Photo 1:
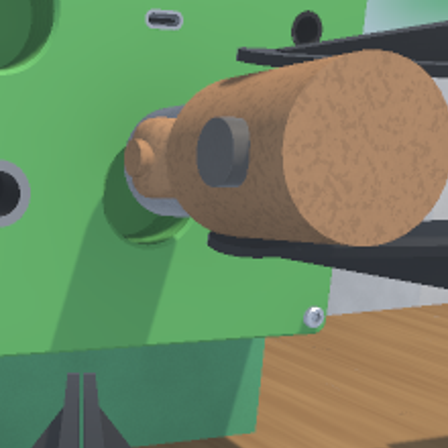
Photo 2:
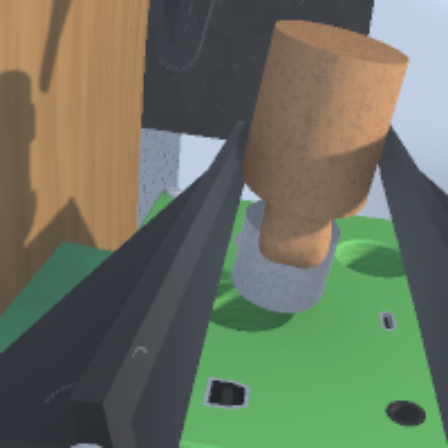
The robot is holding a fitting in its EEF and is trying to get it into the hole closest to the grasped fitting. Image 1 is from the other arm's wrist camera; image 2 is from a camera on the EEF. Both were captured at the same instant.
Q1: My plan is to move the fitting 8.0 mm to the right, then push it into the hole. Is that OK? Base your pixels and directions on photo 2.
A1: No. That move goes the wrong way. Tilt the fitting's back end 6° to the left and 3° further from the camera, pivoting on its tip. Move the fitting 8.0 mm to the left. Then push it straight in.
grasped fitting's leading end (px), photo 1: (167, 162)
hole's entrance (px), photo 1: (153, 193)
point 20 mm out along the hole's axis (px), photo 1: (191, 202)
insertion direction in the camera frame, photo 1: [-0.37, -0.31, 0.88]
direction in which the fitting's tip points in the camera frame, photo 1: [-0.42, -0.20, 0.88]
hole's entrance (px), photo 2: (244, 303)
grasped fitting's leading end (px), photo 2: (276, 286)
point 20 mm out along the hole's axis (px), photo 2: (252, 238)
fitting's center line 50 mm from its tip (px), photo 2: (322, 115)
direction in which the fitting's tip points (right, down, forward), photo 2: [-0.25, 0.92, 0.31]
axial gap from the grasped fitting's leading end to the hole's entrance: 6.8 mm
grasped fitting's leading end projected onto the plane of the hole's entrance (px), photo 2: (273, 307)
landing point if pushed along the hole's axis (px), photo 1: (155, 160)
